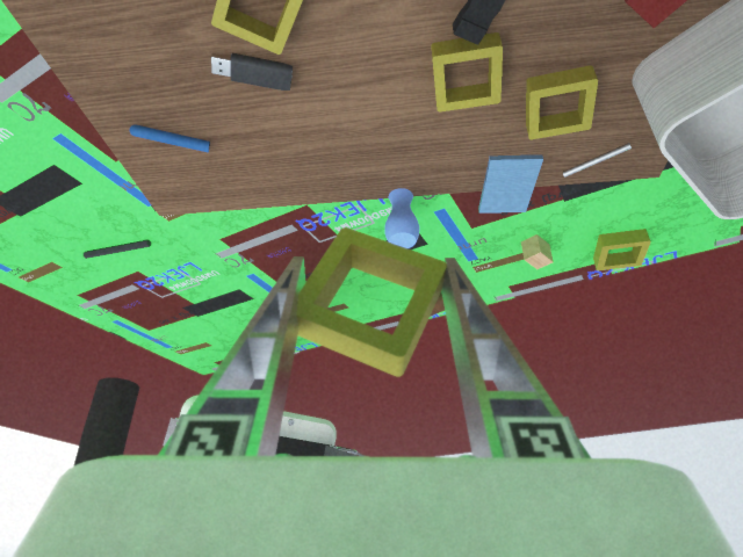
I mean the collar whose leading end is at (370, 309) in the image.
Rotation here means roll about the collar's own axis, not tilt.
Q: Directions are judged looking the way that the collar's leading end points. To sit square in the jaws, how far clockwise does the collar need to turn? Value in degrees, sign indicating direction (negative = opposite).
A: -24

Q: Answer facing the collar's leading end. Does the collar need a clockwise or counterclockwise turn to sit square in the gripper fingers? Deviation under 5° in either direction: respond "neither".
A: Clockwise

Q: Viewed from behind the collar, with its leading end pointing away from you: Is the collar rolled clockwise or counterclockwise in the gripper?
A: Clockwise
